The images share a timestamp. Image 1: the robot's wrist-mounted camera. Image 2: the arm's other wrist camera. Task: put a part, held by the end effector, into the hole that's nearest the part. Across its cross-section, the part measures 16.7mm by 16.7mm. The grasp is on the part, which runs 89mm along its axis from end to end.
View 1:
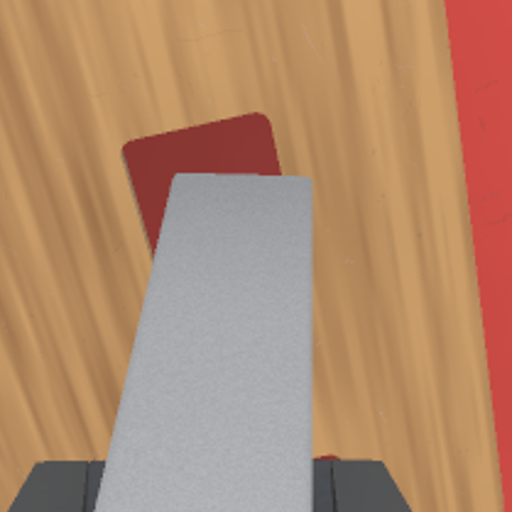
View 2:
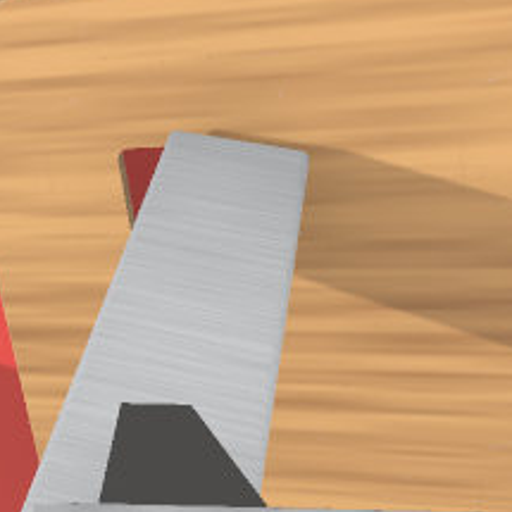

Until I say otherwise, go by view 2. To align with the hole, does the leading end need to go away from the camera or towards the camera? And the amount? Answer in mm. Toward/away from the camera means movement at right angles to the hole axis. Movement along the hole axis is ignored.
away, 4.4 mm

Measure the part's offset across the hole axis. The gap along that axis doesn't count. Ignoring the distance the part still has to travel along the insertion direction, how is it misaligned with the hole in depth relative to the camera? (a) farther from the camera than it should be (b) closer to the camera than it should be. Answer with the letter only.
b

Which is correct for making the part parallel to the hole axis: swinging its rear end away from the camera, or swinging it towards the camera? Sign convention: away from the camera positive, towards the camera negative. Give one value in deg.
-4.0

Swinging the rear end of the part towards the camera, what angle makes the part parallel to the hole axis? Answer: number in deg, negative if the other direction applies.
4.0
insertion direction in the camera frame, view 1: [-0.03, -0.61, 0.79]
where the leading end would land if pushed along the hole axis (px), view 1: [241, 231]
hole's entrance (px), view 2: [196, 210]
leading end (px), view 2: [231, 199]
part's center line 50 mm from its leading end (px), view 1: [217, 467]
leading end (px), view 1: [241, 240]

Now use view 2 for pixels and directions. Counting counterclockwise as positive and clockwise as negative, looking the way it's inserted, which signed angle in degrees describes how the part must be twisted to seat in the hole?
13.1°

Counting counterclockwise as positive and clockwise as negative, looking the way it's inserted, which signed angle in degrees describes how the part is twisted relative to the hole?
-13.1°

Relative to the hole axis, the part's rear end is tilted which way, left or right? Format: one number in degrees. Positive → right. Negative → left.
-0.3

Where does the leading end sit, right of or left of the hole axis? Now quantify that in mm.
right, 3.8 mm

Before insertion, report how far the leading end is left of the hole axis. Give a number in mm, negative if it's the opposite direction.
-3.8
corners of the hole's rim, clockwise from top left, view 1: [117, 143], [267, 109], [297, 249], [156, 279]
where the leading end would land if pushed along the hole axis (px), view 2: [234, 189]

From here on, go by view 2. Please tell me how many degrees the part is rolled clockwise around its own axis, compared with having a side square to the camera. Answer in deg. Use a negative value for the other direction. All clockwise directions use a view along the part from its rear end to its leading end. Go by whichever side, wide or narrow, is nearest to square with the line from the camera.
-6.3
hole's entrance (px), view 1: [209, 198]
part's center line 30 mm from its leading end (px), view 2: [189, 363]
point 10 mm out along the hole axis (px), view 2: [184, 251]

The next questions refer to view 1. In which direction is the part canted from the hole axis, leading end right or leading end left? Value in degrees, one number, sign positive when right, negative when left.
3.9

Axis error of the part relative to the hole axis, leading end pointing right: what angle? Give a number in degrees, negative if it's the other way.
3.9

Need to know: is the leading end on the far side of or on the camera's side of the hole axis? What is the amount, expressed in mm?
far side, 4.5 mm
